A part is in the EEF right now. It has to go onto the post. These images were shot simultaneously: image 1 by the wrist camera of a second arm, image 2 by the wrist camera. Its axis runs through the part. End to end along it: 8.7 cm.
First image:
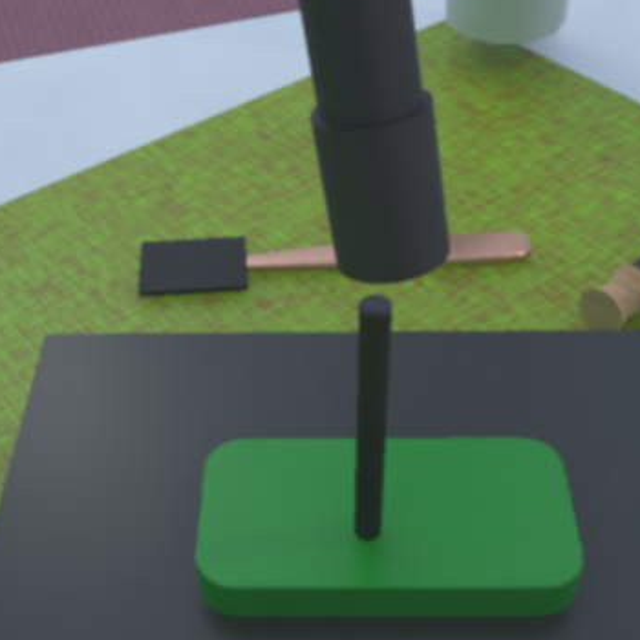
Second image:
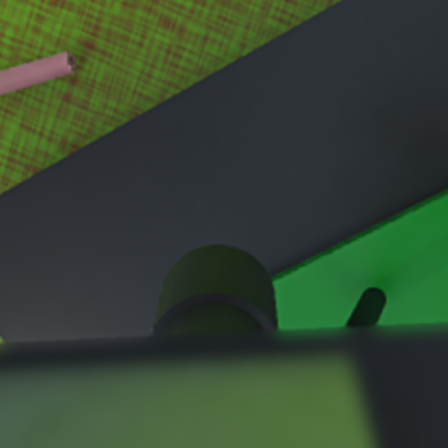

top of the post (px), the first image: [375, 302]
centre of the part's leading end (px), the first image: [393, 257]
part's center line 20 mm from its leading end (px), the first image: [374, 132]
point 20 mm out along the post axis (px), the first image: [378, 215]
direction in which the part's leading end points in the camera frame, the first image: [0.18, 0.83, 0.53]
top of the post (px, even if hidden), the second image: [332, 383]
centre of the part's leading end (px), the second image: [218, 298]
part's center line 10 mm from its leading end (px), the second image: [217, 320]
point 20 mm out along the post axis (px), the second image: [315, 420]
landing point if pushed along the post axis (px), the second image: [262, 260]
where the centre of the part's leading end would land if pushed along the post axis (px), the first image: [386, 401]
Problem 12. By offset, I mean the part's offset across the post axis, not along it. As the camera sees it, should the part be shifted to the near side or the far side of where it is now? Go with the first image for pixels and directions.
the far side
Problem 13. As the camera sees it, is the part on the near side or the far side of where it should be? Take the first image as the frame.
the near side
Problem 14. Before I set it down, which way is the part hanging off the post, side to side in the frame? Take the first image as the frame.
Right
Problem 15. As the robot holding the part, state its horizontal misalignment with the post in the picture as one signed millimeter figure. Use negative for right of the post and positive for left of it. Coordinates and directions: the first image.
-3 mm
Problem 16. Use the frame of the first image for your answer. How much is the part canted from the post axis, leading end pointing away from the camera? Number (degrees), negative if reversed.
-10
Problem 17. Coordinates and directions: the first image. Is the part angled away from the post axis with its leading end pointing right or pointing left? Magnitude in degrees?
10° right
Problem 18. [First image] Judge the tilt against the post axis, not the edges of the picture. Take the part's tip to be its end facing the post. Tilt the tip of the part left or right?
Left
